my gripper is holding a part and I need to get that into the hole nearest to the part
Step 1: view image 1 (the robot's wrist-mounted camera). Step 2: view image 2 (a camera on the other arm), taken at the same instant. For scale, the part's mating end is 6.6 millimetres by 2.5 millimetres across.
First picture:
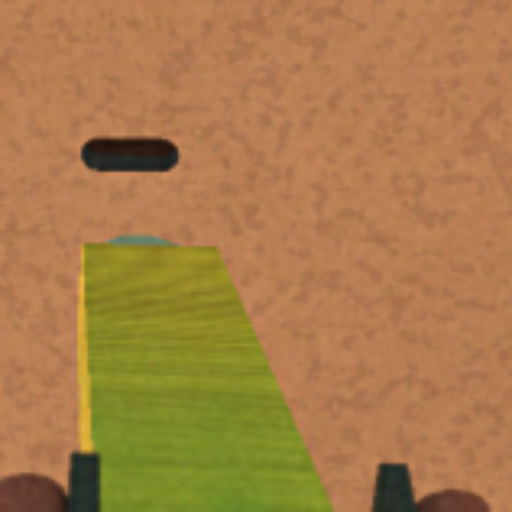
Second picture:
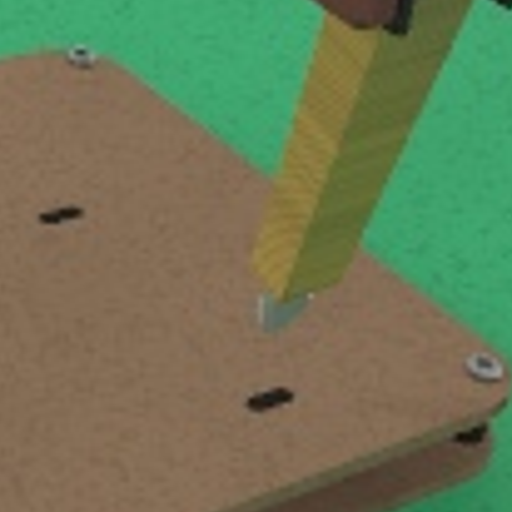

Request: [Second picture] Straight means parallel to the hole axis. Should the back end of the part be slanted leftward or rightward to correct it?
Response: It should be slanted leftward.
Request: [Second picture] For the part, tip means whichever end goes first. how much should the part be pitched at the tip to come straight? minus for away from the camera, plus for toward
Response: +13°
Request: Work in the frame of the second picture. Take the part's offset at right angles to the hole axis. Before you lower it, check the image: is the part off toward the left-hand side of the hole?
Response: Yes
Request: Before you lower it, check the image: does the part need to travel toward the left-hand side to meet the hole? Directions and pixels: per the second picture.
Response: No
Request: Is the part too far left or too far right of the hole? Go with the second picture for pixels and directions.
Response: left
